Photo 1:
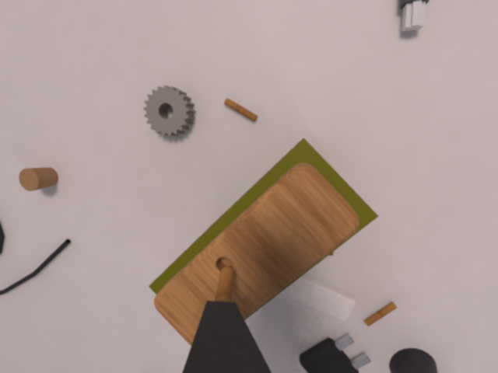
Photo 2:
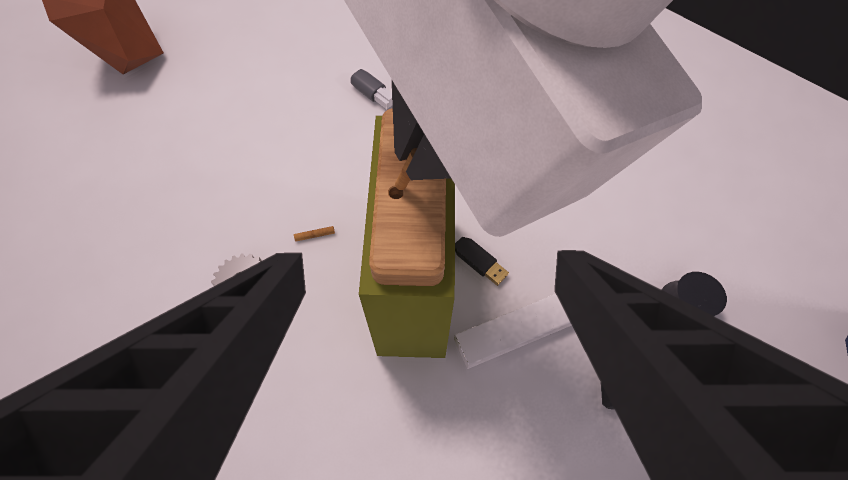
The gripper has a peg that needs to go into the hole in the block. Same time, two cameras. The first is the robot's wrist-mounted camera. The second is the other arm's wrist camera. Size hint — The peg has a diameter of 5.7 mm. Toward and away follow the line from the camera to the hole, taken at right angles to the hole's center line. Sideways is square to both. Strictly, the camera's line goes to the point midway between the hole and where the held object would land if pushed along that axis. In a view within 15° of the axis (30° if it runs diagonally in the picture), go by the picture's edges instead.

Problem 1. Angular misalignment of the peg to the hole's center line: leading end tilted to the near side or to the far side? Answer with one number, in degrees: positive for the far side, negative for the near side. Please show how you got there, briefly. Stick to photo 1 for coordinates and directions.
Leading end at (227, 272)
10 mm back along its center line: (224, 291)
If it were straight, that would be at (220, 285)
The difference has a component of 3.9 px to the far side
At about 2.36 px/mm, that's 3.9 / 2.36 = 1.7 mm
Its rear end leans asin(1.7 / 10) = 10° that way, so its leading end points to the near side
So: -10
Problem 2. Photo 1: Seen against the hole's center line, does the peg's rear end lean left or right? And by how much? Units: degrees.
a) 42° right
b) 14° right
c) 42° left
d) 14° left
b
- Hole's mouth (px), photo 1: (223, 265)
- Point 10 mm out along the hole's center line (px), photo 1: (216, 277)
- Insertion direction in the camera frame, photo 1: [0.19, -0.17, 0.97]
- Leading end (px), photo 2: (400, 184)
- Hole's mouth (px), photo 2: (396, 192)
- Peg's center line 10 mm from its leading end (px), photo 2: (405, 174)
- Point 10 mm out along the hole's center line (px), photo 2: (395, 180)
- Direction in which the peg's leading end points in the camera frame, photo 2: [-0.29, 0.35, 0.89]
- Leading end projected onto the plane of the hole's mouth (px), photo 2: (401, 189)
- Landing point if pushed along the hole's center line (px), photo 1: (230, 267)
